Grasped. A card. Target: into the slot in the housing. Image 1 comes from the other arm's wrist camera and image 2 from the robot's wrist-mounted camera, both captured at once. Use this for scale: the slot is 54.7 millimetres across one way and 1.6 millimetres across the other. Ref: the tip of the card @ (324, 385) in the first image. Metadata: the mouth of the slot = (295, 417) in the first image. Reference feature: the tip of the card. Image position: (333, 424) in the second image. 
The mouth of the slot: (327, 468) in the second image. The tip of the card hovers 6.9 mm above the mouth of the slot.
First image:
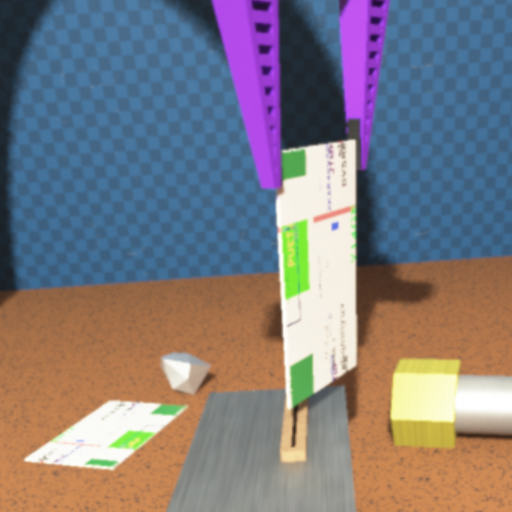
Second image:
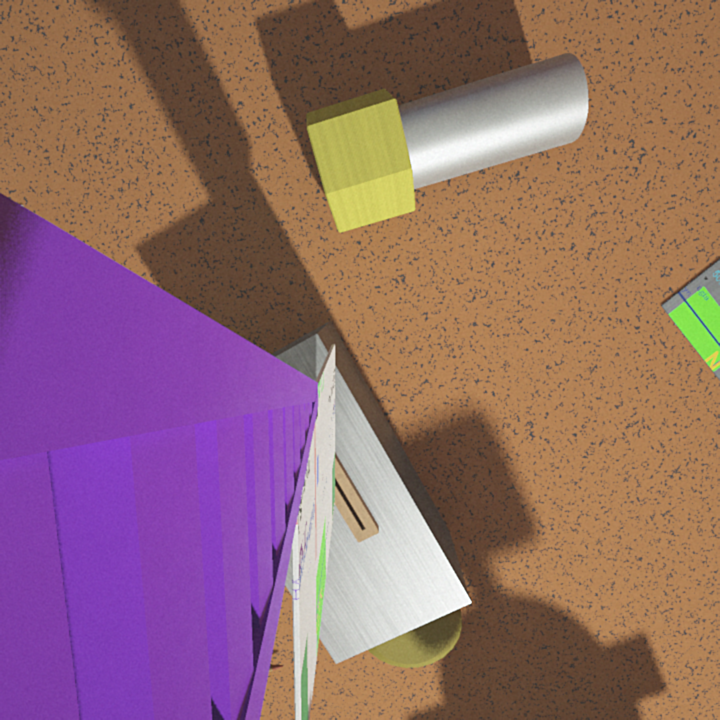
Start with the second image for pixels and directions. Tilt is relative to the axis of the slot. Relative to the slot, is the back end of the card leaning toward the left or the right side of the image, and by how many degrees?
Toward the right side, 2 degrees

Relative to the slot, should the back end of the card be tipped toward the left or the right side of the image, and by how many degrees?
Toward the left side, 2 degrees

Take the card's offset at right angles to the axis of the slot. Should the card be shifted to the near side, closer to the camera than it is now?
No

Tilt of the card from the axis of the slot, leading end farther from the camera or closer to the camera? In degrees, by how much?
farther, 1°

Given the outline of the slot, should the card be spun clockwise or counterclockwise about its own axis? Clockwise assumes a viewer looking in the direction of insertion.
counterclockwise

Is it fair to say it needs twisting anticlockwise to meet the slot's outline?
Yes
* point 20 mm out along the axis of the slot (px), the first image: (291, 367)
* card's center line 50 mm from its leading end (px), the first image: (320, 256)
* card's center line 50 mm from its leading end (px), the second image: (319, 497)
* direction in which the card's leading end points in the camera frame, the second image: [0.00, -0.18, 0.98]
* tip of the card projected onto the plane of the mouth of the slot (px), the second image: (335, 418)
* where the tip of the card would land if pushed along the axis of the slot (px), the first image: (325, 402)
